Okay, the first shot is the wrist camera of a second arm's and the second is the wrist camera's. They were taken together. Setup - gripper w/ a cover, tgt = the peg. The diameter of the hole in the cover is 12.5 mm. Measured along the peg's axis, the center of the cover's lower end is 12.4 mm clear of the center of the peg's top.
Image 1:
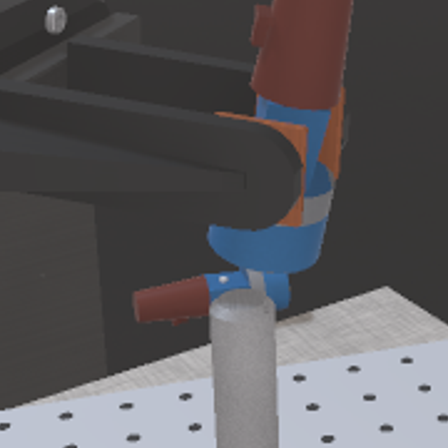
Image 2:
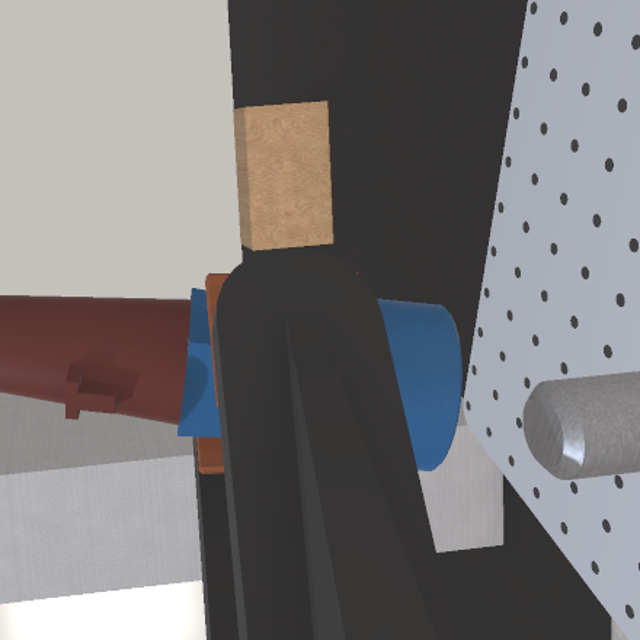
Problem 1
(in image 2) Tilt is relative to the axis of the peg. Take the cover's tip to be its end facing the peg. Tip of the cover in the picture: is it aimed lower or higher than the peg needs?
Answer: lower
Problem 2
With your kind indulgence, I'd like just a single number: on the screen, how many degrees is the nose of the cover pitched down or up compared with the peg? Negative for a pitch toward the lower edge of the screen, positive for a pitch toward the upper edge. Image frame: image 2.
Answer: -12°
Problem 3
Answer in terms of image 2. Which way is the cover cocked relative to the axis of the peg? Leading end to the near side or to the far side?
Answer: Near side
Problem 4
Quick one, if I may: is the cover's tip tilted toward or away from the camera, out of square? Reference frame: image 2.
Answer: Toward
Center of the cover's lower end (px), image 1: (263,245)
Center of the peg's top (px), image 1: (241,299)
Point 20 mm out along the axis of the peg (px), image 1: (237,195)
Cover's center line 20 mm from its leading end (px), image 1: (285,140)
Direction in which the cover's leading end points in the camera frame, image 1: [-0.22, 0.91, 0.35]
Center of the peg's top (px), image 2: (542,431)
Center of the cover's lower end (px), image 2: (433,387)
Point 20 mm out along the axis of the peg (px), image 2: (376,449)
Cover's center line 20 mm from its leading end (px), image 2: (261,369)
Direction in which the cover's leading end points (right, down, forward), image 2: [0.99, 0.10, -0.05]
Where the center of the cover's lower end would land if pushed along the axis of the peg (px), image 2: (535,376)
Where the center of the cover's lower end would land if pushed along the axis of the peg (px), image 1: (266,310)
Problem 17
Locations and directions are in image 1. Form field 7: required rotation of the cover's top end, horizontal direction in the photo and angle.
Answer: Left, 12°
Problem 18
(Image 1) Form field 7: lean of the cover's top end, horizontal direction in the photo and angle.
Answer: Right, 12°
